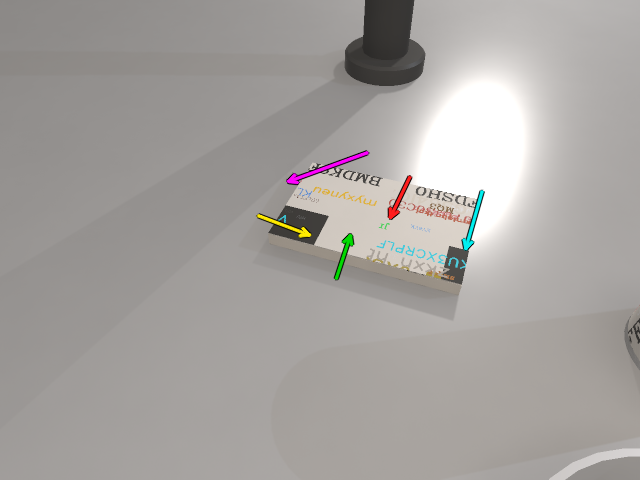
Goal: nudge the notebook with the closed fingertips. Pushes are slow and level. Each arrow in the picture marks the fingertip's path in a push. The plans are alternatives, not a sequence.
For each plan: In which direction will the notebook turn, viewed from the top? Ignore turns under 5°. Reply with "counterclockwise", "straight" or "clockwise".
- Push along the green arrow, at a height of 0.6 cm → clockwise
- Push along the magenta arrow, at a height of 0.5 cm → counterclockwise
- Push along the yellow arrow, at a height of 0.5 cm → counterclockwise
